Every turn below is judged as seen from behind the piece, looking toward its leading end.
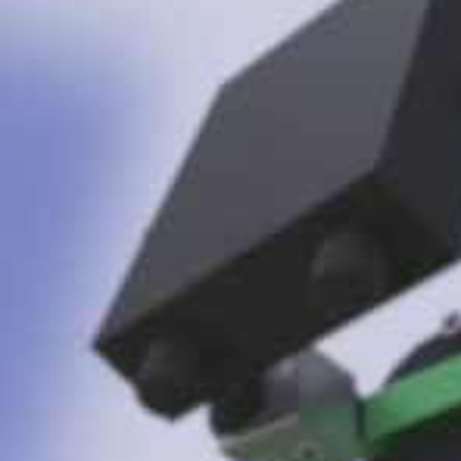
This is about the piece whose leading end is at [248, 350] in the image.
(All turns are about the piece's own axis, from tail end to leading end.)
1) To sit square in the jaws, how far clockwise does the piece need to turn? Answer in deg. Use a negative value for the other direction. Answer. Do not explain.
-5
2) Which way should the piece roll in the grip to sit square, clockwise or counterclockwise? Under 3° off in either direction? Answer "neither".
counterclockwise
